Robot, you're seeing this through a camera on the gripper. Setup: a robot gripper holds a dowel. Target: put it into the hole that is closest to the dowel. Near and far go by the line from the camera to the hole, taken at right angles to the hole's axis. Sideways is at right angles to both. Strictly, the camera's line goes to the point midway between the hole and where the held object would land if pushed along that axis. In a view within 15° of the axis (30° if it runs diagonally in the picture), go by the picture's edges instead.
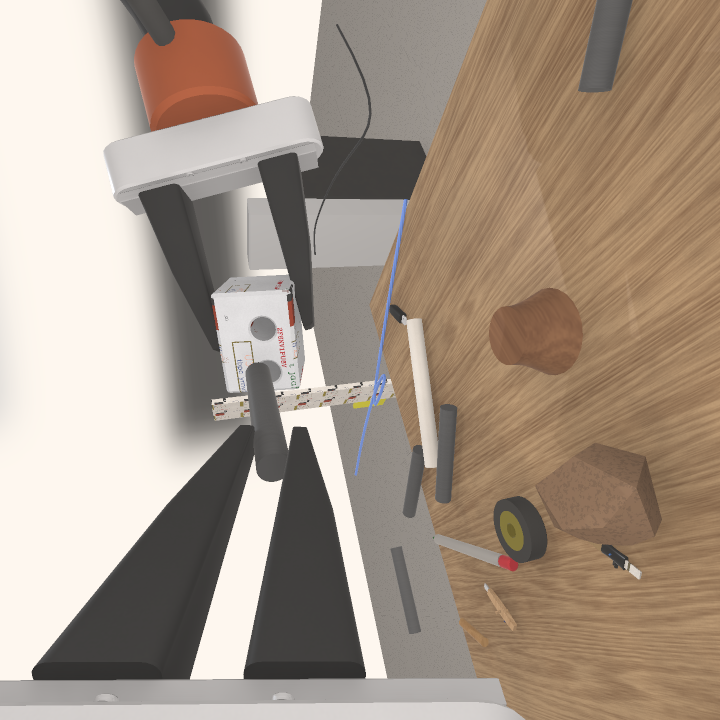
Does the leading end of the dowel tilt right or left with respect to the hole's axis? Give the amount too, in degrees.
13.4° left

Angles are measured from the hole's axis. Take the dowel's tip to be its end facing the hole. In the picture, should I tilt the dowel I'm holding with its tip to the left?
No

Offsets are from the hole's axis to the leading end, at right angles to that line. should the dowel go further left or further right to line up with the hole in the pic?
further right

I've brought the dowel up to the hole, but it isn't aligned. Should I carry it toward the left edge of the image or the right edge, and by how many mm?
The right edge, 5.5 mm

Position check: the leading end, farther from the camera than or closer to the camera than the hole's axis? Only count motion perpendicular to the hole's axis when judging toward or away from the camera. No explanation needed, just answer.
closer

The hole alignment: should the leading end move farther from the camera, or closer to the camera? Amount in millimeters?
1.5 mm farther
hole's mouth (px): [268, 372]
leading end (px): [257, 373]
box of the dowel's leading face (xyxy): [245, 362, 270, 384]
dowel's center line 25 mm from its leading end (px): [261, 393]
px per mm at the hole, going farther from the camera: 1.5
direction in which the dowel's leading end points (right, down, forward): [-0.28, -0.39, 0.88]
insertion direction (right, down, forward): [-0.04, -0.37, 0.93]
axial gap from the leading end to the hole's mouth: 8.8 mm
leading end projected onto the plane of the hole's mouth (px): [260, 367]
